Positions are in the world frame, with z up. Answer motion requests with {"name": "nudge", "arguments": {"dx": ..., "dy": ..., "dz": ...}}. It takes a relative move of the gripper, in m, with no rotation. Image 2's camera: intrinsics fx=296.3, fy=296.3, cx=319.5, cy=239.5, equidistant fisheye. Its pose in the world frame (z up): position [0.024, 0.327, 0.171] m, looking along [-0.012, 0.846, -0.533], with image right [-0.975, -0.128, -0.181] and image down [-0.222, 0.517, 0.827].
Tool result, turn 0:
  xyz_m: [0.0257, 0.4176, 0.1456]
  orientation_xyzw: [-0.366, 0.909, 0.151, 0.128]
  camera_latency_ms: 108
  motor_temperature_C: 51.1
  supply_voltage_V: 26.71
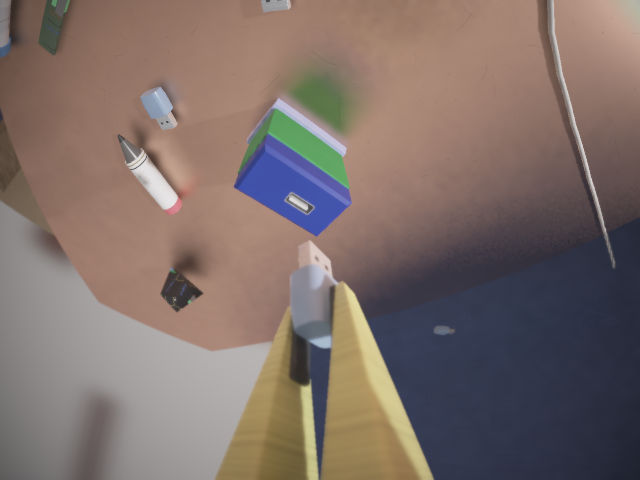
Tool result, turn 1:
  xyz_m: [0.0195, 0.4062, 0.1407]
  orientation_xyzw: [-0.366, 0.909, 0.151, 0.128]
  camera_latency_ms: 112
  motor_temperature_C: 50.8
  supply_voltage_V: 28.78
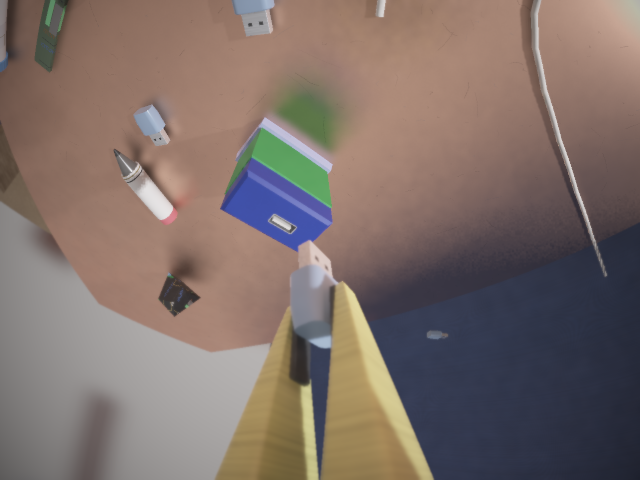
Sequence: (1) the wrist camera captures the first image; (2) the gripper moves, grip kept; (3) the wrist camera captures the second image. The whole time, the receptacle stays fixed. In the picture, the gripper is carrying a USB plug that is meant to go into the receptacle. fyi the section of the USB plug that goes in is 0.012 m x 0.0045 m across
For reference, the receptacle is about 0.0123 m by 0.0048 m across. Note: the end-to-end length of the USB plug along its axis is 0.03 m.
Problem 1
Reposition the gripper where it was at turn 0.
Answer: {"name": "nudge", "arguments": {"dx": 0.0062, "dy": 0.0114, "dz": 0.0049}}
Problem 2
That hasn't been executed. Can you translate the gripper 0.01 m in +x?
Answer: {"name": "nudge", "arguments": {"dx": 0.0100, "dy": 0.0000, "dz": 0.0000}}
